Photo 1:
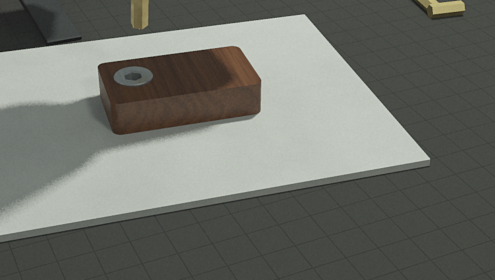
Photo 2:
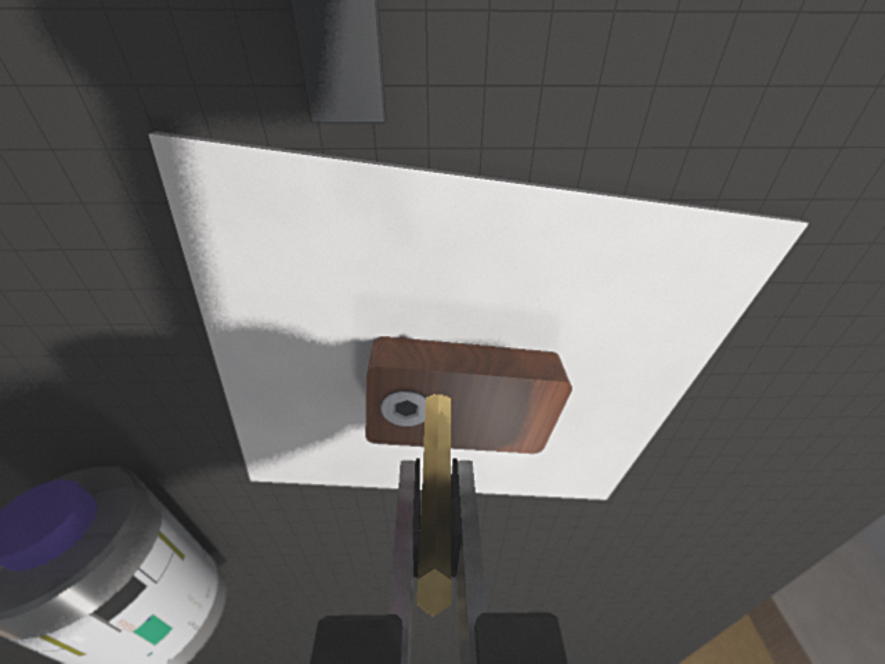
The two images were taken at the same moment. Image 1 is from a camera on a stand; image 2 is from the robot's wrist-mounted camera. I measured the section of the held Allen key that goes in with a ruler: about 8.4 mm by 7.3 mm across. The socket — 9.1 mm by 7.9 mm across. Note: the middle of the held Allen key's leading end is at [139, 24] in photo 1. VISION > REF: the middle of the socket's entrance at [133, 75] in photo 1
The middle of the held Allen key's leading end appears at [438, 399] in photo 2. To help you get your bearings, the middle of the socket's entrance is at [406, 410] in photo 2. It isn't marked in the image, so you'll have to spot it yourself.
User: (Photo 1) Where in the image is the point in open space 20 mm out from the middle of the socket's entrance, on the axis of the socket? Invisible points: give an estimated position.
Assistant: [130, 37]

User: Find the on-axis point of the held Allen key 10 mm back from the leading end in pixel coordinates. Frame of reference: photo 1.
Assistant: [139, 8]

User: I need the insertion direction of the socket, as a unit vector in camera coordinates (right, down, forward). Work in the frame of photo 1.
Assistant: [-0.01, 0.84, 0.54]

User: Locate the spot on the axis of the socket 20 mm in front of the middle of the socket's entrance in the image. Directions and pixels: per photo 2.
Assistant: [402, 458]

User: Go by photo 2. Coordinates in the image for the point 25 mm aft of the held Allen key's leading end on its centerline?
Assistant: [436, 487]

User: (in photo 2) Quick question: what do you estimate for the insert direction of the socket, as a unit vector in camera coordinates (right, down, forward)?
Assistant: [-0.02, -0.60, 0.80]

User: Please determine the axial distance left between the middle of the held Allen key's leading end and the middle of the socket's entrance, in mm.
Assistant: 15.0

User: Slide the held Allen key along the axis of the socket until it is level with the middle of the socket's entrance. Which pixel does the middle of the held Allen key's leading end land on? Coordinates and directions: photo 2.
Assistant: [437, 365]

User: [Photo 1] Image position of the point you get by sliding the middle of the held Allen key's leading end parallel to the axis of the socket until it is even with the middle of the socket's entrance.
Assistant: [141, 52]

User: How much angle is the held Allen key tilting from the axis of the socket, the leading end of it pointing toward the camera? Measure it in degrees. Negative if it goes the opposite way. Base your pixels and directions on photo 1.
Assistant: -16

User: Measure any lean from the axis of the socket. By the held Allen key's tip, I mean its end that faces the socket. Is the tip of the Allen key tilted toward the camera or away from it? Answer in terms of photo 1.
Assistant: away

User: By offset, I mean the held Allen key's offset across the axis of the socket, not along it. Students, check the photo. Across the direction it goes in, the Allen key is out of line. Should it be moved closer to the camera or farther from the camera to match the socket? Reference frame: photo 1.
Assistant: Closer

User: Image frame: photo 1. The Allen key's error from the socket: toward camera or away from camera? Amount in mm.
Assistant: Away from camera, 23.8 mm.

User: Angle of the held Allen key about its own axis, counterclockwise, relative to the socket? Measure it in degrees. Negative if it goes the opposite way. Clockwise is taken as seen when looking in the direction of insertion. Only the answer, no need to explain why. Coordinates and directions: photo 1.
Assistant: 6

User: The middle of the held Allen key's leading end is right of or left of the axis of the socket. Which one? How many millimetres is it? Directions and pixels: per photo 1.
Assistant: 4.5 mm right

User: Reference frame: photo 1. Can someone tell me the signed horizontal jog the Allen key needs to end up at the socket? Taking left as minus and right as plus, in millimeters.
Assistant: -4.5 mm

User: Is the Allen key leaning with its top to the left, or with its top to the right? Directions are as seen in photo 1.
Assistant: Top to the right

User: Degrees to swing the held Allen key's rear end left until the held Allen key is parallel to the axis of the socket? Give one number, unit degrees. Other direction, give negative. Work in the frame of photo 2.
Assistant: -1

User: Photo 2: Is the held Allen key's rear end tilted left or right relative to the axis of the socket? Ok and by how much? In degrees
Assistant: 1° left
